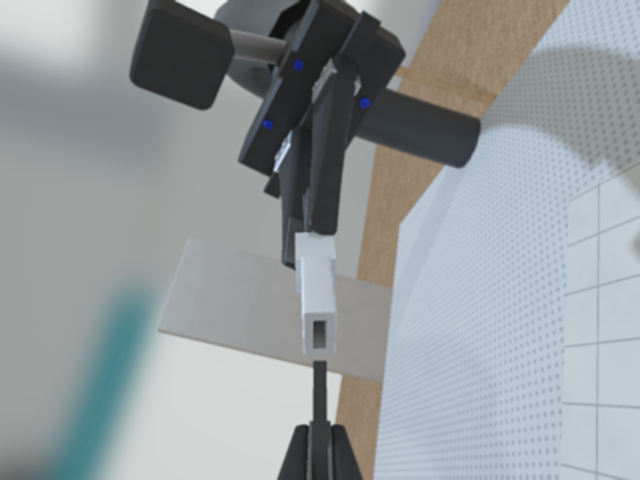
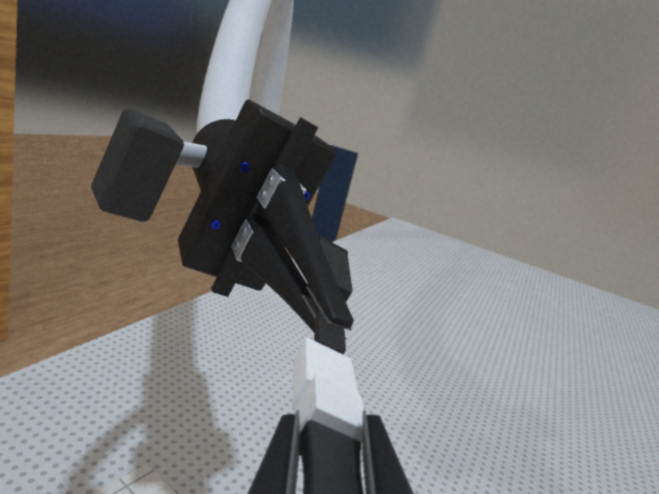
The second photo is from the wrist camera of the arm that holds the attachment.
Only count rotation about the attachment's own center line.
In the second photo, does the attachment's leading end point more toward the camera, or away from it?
away

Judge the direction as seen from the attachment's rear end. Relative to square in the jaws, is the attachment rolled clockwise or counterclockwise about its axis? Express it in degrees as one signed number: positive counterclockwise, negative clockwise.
-28

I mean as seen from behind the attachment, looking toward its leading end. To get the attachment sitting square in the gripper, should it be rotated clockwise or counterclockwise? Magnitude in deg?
counterclockwise, 28°
